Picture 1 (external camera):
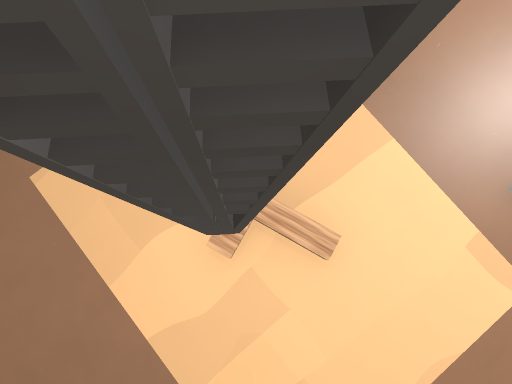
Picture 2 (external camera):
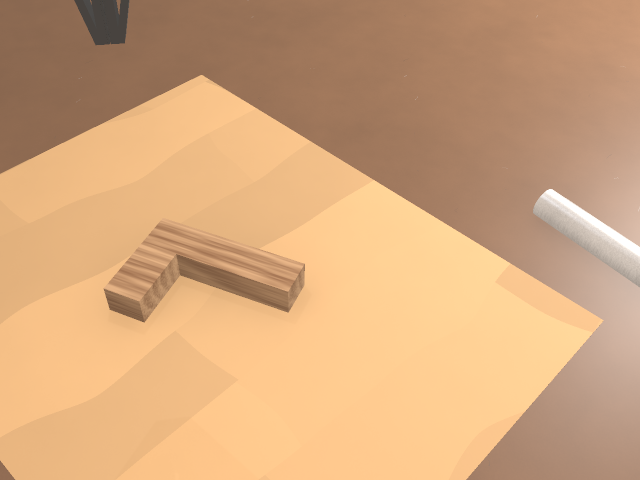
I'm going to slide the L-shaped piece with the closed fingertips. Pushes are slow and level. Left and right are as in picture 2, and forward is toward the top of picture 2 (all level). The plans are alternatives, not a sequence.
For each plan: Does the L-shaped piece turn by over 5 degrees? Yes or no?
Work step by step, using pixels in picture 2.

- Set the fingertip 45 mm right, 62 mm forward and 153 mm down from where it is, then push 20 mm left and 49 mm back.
Center of mass: (200, 268)
Path: (247, 207) to (206, 263)
Looking along the push, its line passes 1 mm left of the center of mass.
That leaves almost no lever to turn it.
Answer: No

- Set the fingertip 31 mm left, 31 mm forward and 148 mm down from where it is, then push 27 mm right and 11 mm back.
Center of mass: (200, 268)
Path: (115, 235) to (157, 249)
The line of the push goes through the center of mass.
That leaves almost no lever to turn it.
Answer: No
